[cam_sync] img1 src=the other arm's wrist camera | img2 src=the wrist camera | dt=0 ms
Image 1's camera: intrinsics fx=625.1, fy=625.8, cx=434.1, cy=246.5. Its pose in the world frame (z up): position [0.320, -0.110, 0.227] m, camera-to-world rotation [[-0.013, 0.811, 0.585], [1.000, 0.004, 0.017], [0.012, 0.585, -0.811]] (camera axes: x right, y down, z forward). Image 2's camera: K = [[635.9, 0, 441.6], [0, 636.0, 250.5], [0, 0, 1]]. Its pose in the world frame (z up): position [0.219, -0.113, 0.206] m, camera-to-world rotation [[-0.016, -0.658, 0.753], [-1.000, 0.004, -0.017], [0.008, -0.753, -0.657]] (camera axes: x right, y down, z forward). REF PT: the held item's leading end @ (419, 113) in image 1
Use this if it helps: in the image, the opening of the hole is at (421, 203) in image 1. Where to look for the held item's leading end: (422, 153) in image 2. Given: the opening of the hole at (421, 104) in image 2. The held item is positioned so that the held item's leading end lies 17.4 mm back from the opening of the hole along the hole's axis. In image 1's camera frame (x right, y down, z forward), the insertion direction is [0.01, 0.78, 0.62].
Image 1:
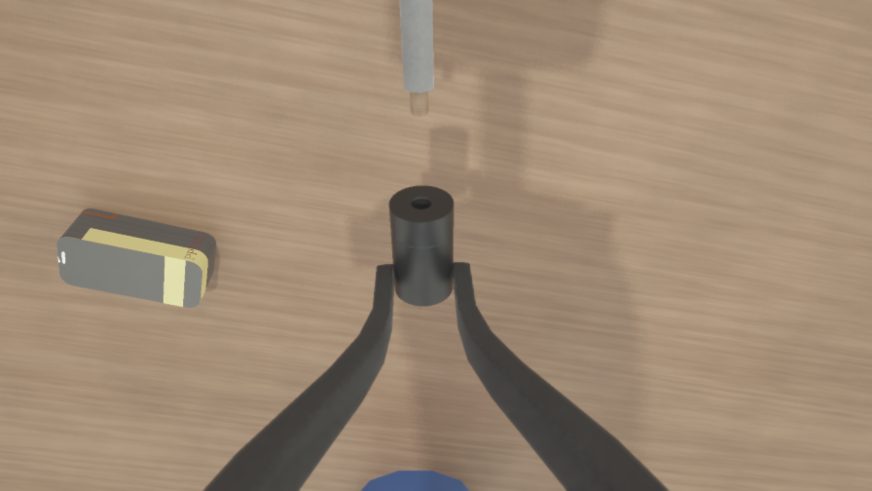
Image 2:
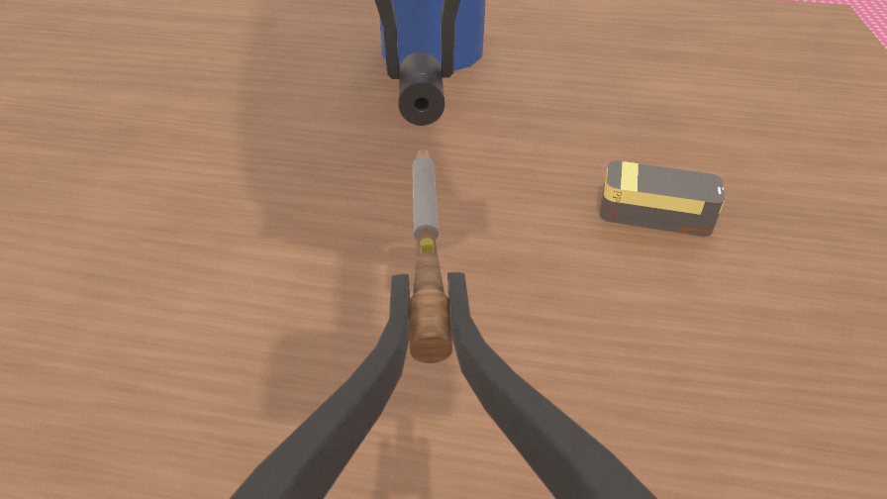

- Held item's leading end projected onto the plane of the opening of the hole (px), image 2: (421, 125)
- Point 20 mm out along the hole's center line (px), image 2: (422, 136)
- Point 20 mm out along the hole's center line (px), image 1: (418, 117)
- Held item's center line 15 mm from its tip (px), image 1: (417, 39)
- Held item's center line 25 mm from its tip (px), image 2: (425, 210)

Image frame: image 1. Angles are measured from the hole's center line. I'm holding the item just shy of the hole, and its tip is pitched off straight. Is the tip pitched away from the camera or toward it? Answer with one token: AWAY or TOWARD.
TOWARD

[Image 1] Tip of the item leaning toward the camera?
Yes
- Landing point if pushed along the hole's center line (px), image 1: (421, 185)
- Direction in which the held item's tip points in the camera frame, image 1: [0.02, 0.84, 0.55]

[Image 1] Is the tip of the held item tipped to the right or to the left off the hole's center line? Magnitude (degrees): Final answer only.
0 deg

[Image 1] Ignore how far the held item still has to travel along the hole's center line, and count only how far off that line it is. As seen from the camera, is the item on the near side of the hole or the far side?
far

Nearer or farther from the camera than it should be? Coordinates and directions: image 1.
farther
